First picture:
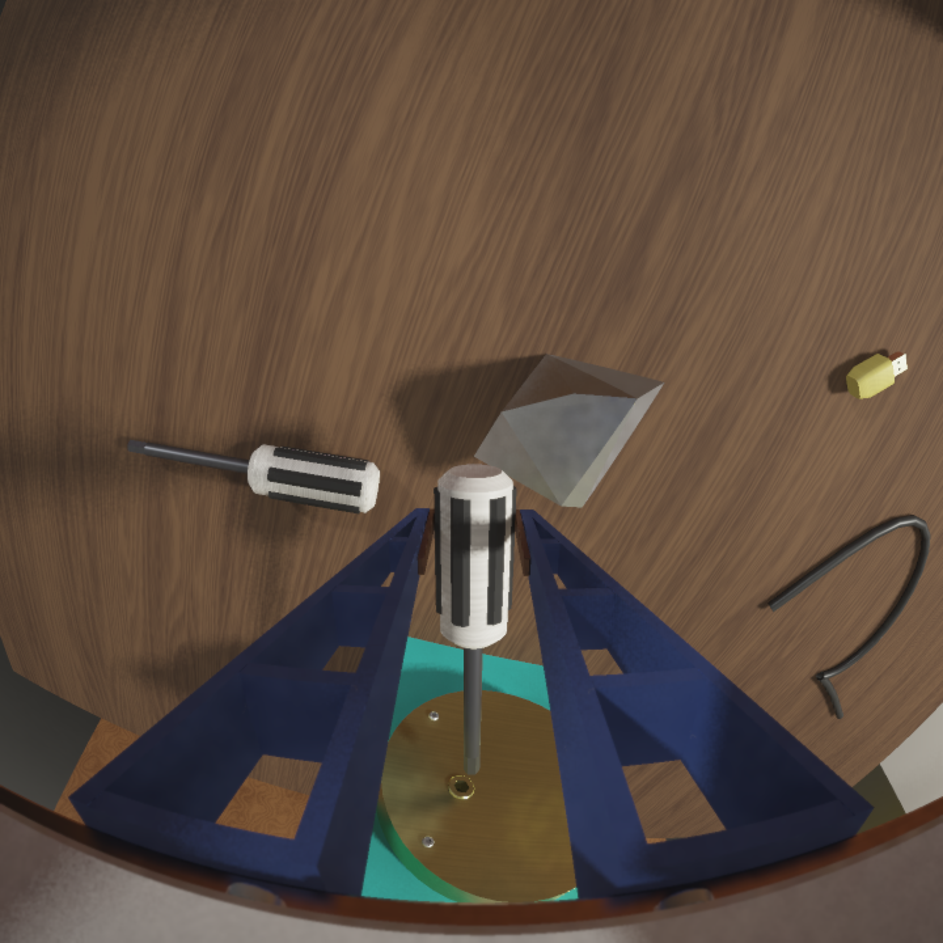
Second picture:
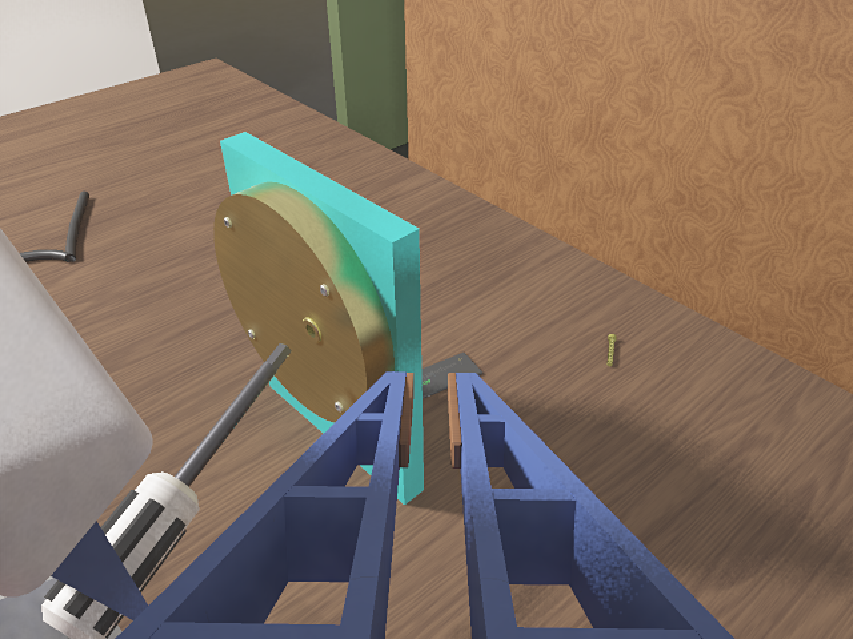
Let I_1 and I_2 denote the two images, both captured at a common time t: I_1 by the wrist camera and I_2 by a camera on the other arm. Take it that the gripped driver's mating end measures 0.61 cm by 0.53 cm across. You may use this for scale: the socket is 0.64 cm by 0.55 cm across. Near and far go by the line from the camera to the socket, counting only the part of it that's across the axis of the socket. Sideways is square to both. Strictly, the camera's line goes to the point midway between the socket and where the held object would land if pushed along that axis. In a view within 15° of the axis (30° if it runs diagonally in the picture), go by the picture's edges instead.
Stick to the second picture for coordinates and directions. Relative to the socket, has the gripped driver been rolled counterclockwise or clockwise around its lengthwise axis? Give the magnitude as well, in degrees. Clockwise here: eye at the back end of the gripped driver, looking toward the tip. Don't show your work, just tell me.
Clockwise, 3°

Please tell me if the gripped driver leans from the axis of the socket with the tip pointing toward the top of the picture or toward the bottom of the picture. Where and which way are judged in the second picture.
Up

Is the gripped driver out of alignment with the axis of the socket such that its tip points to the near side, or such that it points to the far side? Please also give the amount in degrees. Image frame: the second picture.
Far side, 4°

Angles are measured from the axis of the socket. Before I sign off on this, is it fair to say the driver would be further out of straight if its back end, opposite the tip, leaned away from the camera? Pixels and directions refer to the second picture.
No

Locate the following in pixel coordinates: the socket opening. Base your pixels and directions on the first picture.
[461, 786]

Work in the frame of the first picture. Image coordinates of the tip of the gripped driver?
[471, 770]

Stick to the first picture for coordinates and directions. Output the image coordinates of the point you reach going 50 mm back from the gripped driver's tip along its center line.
[472, 668]

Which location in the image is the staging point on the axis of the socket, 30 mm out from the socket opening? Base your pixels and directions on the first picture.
[487, 749]

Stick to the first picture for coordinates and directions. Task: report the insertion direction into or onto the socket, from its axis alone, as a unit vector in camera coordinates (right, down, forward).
[-0.32, 0.85, 0.43]

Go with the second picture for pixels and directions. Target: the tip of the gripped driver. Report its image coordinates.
[285, 347]

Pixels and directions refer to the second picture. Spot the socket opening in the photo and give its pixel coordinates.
[310, 331]

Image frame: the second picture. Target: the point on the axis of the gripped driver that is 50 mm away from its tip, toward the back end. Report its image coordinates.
[203, 453]

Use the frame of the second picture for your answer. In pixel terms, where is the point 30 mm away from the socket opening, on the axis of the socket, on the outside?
[244, 368]

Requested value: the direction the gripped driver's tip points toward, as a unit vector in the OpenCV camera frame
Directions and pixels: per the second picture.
[0.46, -0.71, 0.53]

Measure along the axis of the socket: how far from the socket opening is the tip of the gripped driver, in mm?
12.1 mm

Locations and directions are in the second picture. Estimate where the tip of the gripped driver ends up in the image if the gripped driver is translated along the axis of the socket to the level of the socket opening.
[310, 333]

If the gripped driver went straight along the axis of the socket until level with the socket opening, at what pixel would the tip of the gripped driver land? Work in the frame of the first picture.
[461, 783]

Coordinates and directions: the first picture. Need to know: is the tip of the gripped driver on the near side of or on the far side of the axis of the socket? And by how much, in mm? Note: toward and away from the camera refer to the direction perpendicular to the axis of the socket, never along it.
Far side, 1.0 mm

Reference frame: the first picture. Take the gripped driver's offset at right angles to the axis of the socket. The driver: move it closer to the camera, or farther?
Closer
